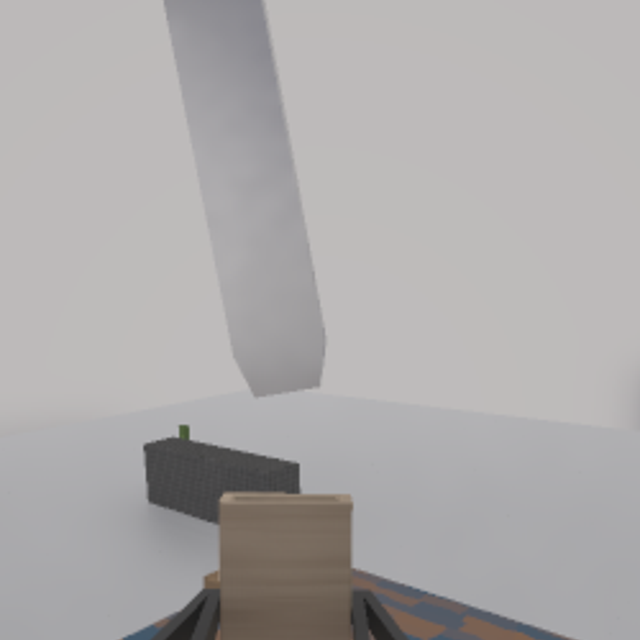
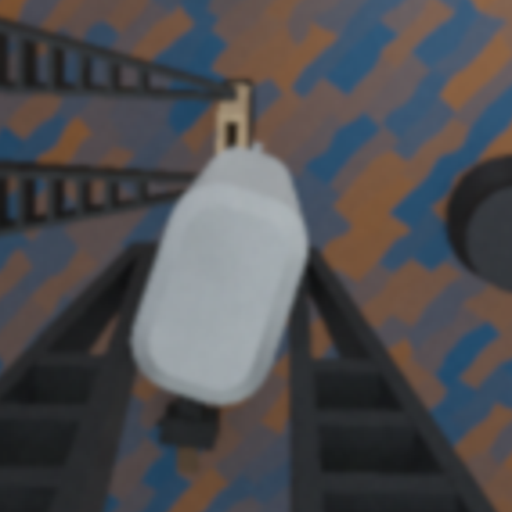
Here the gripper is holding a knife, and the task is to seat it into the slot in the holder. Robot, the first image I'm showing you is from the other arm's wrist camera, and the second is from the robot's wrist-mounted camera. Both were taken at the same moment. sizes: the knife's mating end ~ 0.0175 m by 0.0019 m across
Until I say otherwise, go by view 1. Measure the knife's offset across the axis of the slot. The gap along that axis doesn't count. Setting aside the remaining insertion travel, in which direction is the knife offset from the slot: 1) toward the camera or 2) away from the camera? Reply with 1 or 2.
2
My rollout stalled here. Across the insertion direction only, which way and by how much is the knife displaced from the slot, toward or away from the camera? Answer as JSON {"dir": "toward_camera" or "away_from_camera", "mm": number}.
{"dir": "away_from_camera", "mm": 5.2}
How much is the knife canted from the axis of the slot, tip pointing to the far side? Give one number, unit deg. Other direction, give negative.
-1
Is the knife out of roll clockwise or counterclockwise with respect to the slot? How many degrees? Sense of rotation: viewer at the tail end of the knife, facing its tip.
clockwise, 17°
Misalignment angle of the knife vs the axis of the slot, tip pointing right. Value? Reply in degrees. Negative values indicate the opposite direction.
11
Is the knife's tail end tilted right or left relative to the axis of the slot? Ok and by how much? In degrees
left, 11°
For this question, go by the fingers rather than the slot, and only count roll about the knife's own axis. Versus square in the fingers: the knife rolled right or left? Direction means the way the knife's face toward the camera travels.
left
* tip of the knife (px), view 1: [287, 392]
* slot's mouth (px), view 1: [286, 498]
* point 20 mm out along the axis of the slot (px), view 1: [286, 384]
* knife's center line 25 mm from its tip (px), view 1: [261, 254]
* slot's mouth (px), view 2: [230, 155]
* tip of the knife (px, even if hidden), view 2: [247, 174]
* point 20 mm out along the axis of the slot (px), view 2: [226, 175]
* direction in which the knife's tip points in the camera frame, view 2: [-0.03, 0.09, 1.00]
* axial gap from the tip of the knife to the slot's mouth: 18.4 mm
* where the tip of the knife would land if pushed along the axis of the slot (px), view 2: [249, 155]
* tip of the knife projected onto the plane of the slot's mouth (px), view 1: [287, 491]
